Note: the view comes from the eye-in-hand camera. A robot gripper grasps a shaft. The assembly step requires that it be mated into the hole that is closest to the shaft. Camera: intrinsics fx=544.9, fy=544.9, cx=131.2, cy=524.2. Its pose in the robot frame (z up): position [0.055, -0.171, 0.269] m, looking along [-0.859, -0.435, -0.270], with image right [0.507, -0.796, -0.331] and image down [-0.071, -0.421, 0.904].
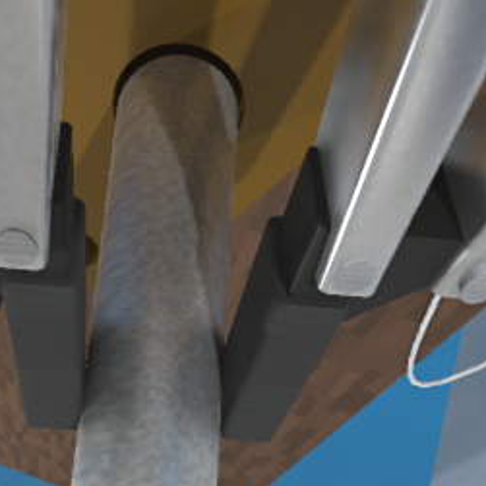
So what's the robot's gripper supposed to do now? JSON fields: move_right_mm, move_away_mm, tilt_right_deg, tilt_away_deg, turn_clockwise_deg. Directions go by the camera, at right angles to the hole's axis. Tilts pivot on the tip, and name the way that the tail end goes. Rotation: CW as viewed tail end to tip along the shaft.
{"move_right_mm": 0.0, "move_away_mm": 0.2, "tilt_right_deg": -1, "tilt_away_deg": 5, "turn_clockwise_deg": 0}

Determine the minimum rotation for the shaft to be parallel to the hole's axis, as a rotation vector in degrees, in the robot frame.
[2, -5, -1]

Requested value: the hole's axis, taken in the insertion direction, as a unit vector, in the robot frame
[0.00, 0.26, -0.97]

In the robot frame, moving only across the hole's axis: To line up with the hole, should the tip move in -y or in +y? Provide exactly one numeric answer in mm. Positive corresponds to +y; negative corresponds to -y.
-0.1

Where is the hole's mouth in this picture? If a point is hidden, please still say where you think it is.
(177, 110)

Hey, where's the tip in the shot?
(176, 119)

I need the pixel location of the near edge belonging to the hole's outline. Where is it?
(185, 43)

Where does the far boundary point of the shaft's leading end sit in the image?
(171, 171)

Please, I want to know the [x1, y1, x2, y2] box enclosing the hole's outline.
[113, 43, 244, 163]

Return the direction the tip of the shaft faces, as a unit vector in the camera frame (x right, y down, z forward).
[0.09, -0.97, 0.23]

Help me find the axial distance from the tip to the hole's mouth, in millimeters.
2.3 mm

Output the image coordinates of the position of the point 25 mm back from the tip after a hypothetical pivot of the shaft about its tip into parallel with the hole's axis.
(164, 229)

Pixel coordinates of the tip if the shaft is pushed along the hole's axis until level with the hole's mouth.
(178, 109)
